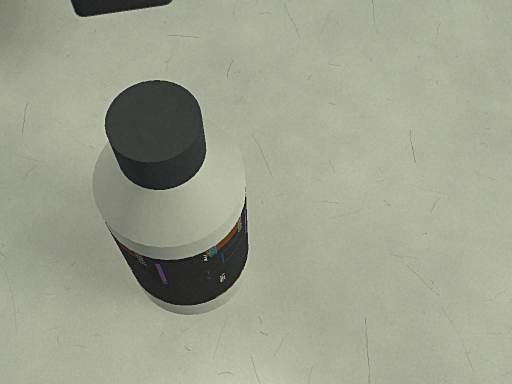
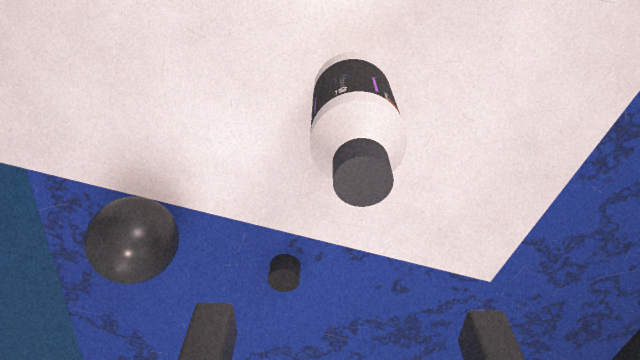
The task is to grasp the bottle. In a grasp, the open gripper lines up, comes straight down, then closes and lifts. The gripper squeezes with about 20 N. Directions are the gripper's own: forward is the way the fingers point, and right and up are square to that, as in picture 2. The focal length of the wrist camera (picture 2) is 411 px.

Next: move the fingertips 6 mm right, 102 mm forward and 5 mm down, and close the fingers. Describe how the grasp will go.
It's held firmly, and lifts cleanly.
